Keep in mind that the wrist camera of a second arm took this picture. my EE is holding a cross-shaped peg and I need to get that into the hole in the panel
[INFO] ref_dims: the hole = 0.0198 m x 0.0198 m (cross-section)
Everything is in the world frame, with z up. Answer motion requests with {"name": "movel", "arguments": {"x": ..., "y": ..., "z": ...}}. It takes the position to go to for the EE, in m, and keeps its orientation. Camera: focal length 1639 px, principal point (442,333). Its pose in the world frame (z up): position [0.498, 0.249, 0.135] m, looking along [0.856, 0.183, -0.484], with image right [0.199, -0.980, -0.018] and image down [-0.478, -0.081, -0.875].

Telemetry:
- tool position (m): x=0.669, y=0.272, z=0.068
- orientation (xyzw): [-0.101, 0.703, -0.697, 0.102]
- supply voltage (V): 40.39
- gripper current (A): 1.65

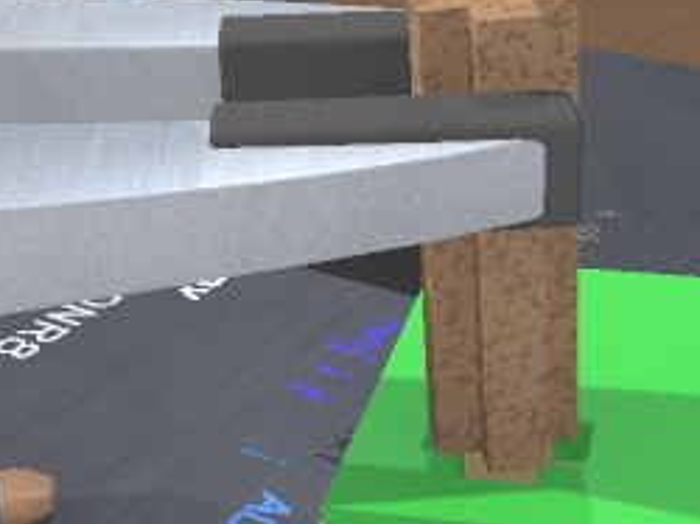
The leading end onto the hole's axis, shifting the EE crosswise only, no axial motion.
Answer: {"name": "movel", "arguments": {"x": 0.669, "y": 0.271, "z": 0.068}}
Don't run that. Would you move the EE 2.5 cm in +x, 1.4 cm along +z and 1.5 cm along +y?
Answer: {"name": "movel", "arguments": {"x": 0.694, "y": 0.287, "z": 0.082}}
